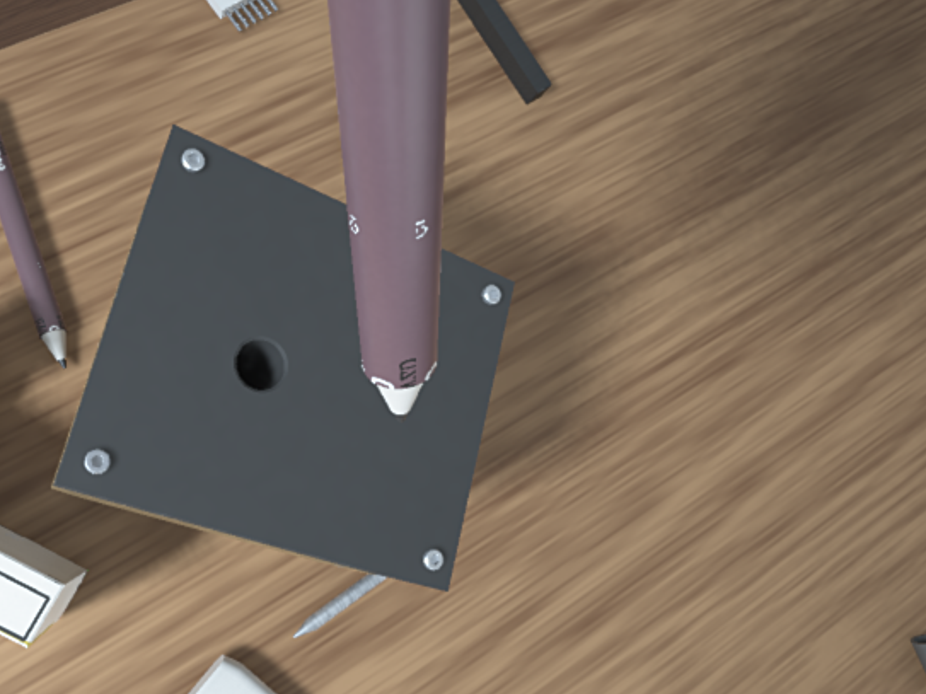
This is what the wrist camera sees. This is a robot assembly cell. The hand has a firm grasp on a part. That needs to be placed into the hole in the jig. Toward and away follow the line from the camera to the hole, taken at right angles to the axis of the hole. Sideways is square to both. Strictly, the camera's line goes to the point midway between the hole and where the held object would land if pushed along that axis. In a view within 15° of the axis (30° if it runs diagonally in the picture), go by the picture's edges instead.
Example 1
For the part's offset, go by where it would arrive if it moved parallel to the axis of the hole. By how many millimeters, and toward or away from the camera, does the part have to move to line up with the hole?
1.8 mm toward the camera.
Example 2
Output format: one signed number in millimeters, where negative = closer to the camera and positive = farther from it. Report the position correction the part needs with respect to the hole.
-1.8
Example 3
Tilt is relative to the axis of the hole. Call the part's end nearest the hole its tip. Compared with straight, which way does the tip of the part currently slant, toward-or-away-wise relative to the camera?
Away from the camera
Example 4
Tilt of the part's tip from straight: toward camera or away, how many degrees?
Away, 16°
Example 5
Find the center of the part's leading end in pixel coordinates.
(400, 420)
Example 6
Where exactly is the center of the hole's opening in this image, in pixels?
(261, 364)
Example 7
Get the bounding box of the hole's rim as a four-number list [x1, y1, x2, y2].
[236, 339, 285, 389]
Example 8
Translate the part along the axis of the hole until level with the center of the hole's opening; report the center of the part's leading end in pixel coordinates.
(300, 441)
